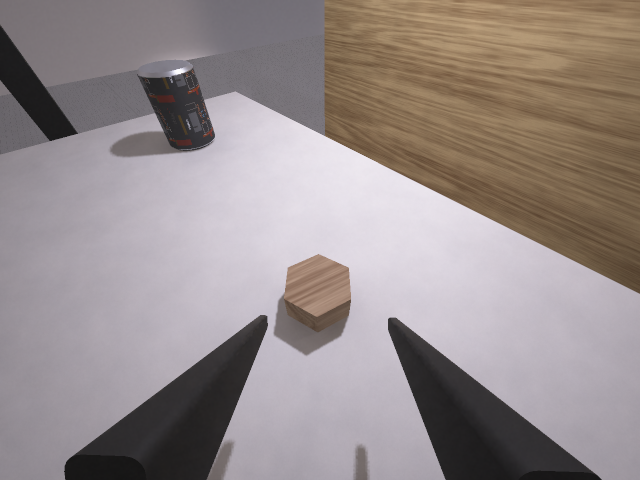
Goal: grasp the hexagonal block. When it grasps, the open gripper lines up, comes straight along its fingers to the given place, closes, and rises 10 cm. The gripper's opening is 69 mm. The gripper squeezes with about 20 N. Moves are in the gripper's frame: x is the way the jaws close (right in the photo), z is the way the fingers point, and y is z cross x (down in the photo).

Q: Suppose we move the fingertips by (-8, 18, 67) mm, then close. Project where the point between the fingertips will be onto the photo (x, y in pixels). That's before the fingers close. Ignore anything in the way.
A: (317, 307)

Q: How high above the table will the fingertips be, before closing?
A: 8 mm

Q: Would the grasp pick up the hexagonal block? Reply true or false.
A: true

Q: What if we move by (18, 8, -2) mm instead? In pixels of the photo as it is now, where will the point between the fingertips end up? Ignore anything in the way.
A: (359, 337)

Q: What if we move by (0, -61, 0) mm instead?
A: (328, 215)
